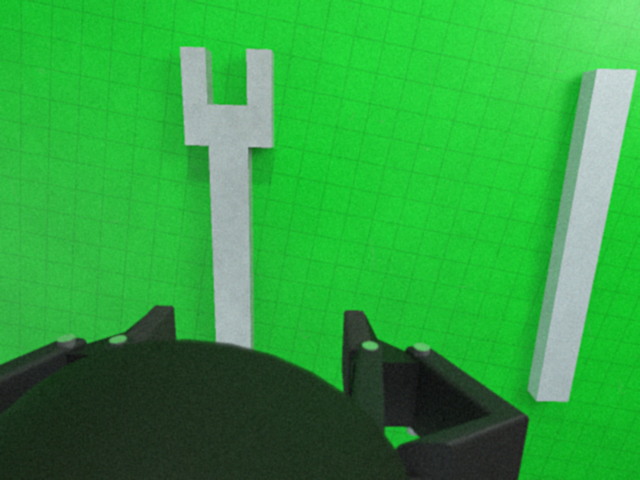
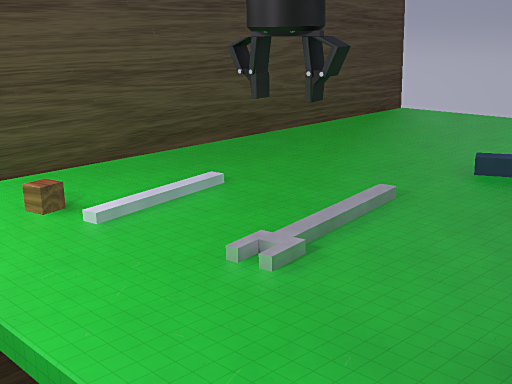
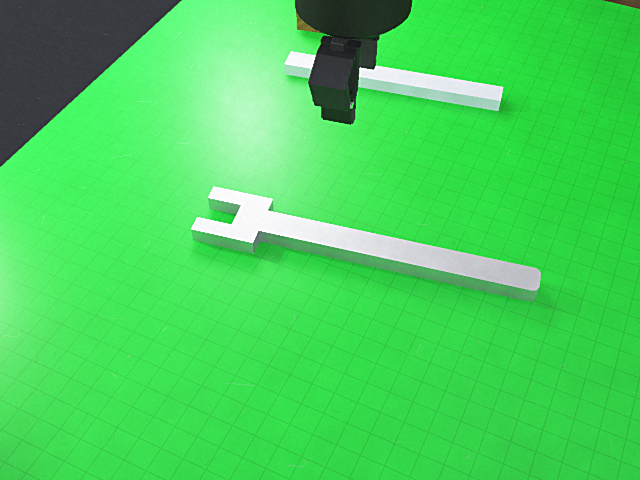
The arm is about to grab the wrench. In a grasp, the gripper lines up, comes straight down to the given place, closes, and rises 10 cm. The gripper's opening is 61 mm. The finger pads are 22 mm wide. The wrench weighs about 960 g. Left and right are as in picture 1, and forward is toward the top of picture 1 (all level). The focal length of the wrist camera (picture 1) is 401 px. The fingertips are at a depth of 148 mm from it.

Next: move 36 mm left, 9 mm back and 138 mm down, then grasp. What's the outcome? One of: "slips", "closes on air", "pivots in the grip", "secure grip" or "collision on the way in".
secure grip

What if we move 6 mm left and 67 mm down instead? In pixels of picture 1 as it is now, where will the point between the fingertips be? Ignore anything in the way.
(266, 276)

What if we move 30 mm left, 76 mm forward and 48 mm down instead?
(200, 126)

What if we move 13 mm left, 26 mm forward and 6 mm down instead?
(222, 264)

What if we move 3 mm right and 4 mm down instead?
(268, 333)

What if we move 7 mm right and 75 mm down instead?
(292, 271)

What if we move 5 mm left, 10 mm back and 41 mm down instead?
(261, 315)

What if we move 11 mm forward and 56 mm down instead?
(275, 261)

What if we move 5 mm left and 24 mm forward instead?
(243, 276)
